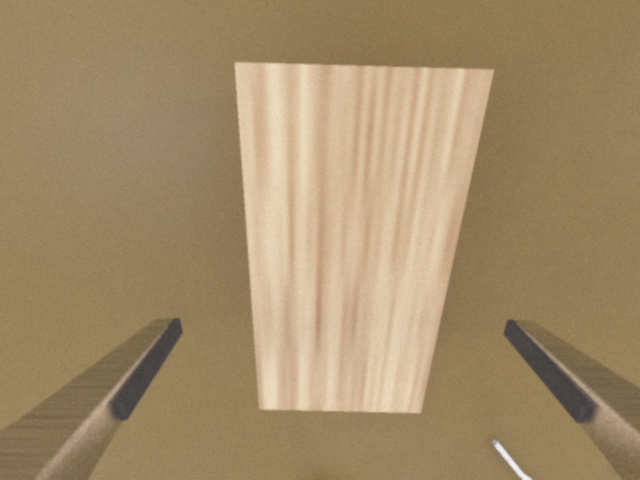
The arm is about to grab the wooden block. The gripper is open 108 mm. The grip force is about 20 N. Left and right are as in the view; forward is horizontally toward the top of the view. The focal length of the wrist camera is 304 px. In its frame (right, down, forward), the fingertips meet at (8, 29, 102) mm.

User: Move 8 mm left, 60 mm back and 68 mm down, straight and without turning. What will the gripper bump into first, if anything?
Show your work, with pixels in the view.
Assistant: Path of the gripper's tip: (342, 325) to (319, 334)
Height above the table: 58 mm to -10 mm
After 78 mm, a finger hits the table at (416, 330).
Answer: The table

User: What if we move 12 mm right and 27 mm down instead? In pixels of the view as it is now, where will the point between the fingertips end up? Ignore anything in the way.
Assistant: (367, 283)

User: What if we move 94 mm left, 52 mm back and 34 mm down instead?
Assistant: (149, 365)
